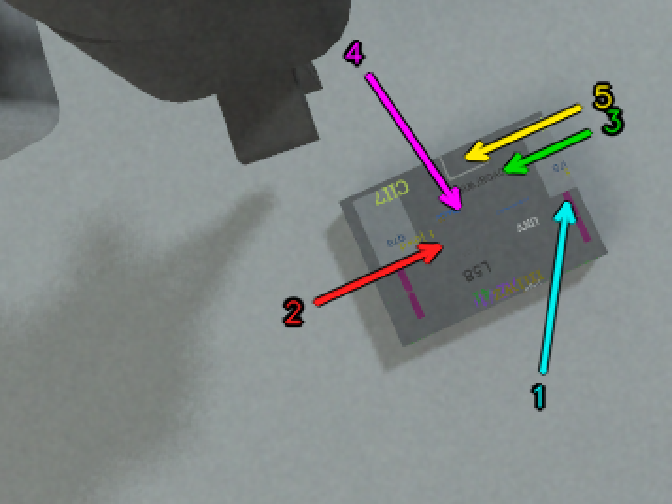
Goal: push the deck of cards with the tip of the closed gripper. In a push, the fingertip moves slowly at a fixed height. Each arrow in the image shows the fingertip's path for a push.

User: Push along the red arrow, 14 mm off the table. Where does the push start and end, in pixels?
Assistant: From [317, 302] to [437, 247]

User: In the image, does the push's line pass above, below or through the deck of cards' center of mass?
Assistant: Through it

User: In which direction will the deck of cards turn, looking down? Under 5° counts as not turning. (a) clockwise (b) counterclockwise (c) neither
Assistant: c
